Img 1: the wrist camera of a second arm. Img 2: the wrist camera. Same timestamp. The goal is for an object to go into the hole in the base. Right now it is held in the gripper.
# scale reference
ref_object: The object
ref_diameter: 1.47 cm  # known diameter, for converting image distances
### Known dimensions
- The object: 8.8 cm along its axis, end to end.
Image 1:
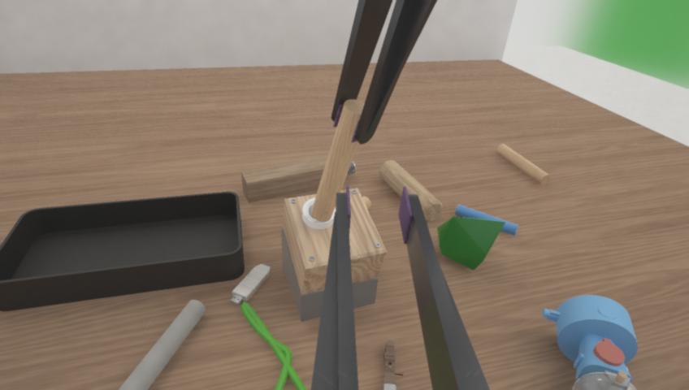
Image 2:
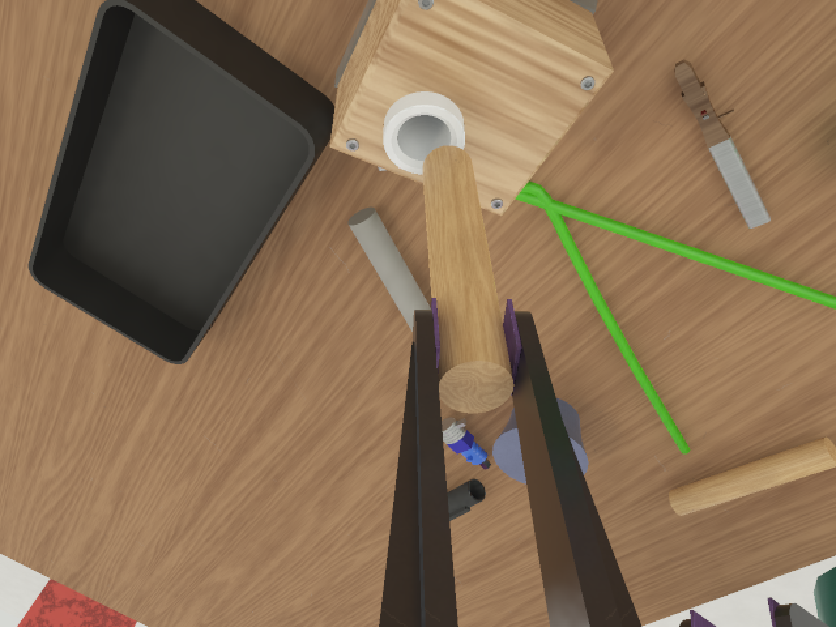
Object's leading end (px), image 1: [321, 213]
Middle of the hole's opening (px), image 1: [319, 209]
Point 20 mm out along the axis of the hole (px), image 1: [322, 191]
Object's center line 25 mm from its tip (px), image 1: [330, 188]
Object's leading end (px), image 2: [447, 168]
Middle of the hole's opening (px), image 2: [424, 141]
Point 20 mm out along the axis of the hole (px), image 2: [425, 184]
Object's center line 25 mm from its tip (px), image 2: [453, 214]
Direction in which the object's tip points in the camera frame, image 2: [-0.03, -0.64, 0.76]
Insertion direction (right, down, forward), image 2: [-0.01, -0.75, 0.66]
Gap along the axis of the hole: 6.0 mm
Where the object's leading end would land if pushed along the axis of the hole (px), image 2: [446, 156]
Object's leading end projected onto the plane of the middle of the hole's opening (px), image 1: [320, 219]

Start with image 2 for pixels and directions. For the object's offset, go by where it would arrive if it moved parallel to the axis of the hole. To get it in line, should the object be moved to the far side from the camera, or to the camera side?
To the camera side, 5.4 mm.

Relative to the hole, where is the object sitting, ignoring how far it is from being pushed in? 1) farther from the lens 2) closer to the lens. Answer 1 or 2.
1

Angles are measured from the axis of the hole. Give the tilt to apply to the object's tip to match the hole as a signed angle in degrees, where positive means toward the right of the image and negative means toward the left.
+2°

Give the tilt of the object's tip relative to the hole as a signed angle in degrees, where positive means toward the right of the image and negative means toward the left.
-2°

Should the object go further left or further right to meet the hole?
left

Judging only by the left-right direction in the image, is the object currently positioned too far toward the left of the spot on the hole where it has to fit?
No

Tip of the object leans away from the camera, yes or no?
Yes

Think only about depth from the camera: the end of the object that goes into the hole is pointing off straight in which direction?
Away from the camera
